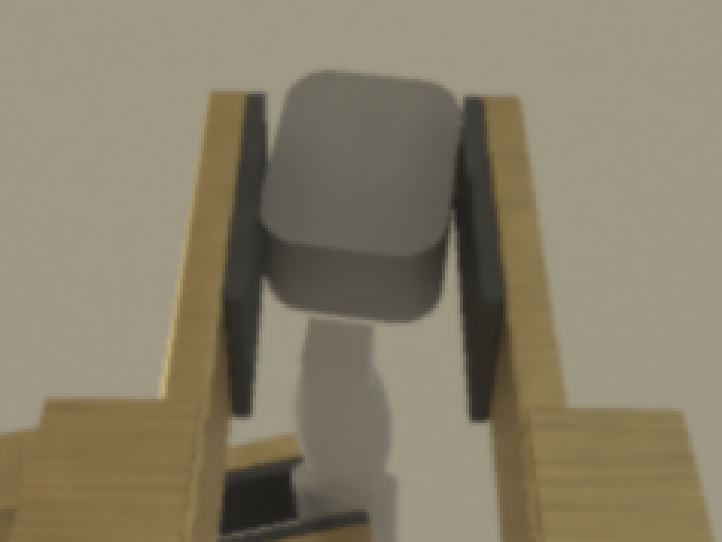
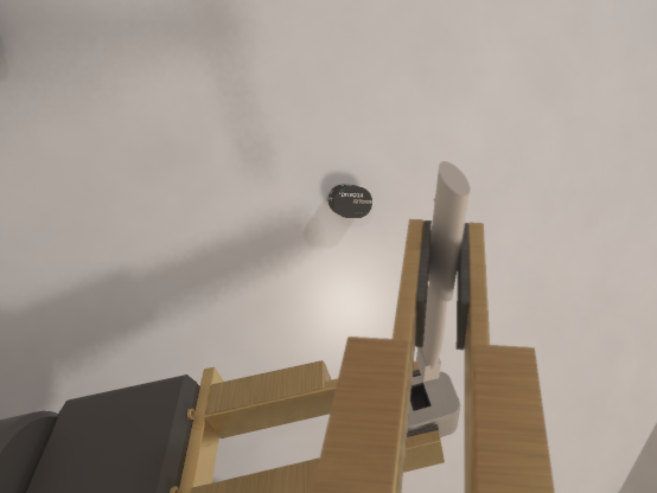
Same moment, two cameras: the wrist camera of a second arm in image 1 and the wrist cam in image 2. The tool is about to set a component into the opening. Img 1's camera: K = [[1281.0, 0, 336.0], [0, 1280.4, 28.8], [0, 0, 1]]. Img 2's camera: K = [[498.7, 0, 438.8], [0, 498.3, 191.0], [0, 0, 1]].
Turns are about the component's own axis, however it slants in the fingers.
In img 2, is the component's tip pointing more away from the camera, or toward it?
away
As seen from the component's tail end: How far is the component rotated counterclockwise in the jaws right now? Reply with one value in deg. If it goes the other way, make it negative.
20.9
